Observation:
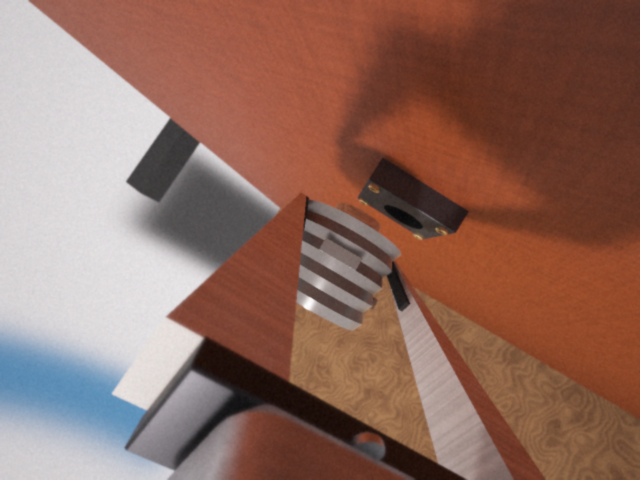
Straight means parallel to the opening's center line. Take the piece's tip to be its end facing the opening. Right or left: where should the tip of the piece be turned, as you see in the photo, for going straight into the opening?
right
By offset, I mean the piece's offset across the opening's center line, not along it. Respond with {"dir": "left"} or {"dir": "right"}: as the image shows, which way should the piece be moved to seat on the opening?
{"dir": "right"}
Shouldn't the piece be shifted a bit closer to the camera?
No
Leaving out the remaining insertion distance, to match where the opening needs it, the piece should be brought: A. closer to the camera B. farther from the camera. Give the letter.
B
